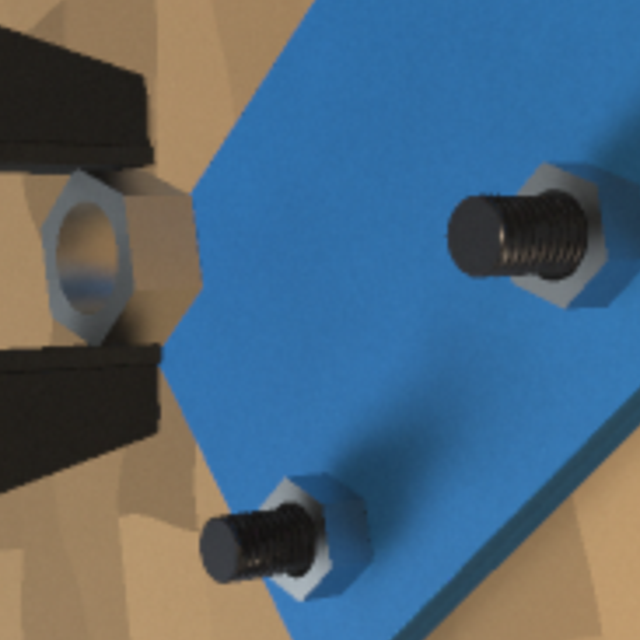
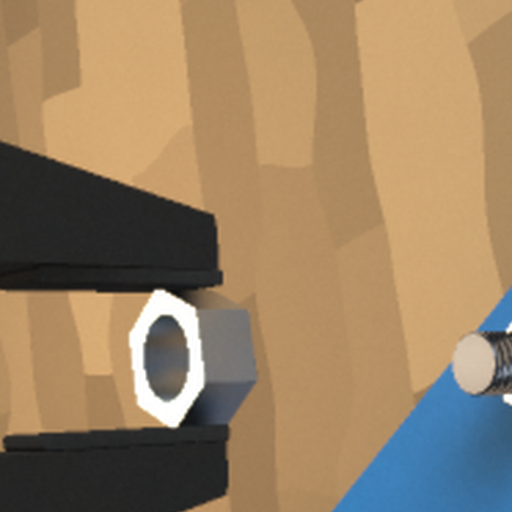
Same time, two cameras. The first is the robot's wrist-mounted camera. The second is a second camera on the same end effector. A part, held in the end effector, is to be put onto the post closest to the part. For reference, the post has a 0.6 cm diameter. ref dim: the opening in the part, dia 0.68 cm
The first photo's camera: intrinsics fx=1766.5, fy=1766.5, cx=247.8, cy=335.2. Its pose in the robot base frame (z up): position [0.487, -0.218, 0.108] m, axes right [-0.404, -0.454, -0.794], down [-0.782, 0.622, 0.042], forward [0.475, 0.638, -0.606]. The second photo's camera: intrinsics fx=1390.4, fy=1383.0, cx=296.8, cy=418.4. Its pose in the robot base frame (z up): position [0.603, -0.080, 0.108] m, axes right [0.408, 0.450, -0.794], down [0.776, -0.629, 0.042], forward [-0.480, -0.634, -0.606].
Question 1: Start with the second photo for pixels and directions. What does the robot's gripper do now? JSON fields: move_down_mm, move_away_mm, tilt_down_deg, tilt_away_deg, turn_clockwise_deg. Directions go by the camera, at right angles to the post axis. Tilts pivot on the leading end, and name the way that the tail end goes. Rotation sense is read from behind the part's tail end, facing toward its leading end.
{"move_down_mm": 1.0, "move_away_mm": -0.2, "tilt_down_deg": 0, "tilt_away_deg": 0, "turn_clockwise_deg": 0}
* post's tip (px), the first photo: (473, 236)
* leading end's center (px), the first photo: (156, 256)
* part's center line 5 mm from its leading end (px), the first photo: (87, 257)
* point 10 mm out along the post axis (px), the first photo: (367, 237)
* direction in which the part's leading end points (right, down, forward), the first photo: [0.79, -0.04, 0.61]
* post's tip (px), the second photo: (473, 364)
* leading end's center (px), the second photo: (221, 357)
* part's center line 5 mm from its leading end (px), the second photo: (166, 358)
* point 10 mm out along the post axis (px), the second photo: (390, 366)
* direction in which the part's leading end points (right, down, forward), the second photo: [0.79, -0.04, 0.61]
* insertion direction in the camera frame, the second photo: [0.79, -0.04, 0.61]
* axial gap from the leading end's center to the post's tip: 27.4 mm
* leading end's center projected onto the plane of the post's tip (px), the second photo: (471, 352)
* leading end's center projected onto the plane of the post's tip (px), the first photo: (475, 250)
